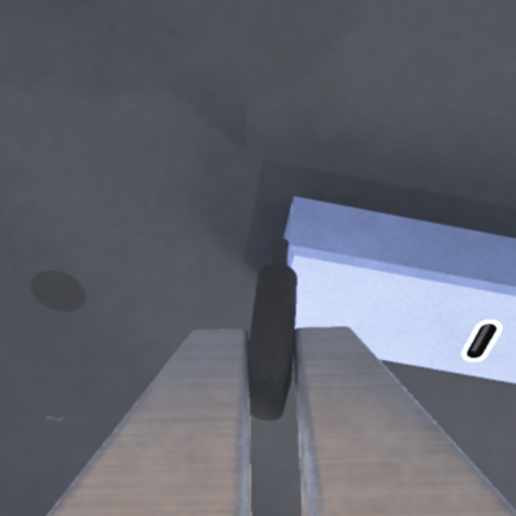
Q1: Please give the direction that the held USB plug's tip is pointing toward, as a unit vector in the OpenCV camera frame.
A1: [0.08, -0.70, 0.71]

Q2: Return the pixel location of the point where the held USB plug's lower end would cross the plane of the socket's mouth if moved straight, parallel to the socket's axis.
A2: x=283, y=234

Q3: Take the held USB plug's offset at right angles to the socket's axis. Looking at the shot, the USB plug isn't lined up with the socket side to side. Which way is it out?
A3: Left

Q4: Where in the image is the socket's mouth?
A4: x=481, y=341

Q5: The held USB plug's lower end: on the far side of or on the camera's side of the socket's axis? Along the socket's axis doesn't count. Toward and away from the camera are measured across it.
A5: camera's side

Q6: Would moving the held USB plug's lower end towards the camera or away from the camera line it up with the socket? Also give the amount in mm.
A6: 26.1 mm away

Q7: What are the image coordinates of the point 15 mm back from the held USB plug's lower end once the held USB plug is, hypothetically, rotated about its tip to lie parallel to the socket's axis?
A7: x=273, y=330

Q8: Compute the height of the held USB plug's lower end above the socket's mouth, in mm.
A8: 6.1

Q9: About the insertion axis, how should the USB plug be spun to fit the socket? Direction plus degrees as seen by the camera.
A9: CW 10°

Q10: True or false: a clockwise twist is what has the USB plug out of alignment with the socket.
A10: False

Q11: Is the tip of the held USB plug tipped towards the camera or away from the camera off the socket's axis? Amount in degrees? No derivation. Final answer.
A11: 0 degrees

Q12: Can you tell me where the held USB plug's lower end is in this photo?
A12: x=280, y=259
